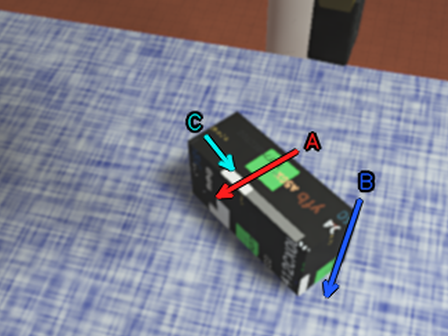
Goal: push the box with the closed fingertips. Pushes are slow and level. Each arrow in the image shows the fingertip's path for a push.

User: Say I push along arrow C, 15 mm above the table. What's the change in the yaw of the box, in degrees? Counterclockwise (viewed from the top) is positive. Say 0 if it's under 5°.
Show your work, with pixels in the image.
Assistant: The push goes from (206, 136) to (231, 168).
In the image, it goes mostly down.
The center of mass is at (267, 202). Projected to the push's height, it's at (266, 211).
The push's line passes through the center of mass.
Pushing down, through the center of mass, slides it with almost no turn.
Answer: 0
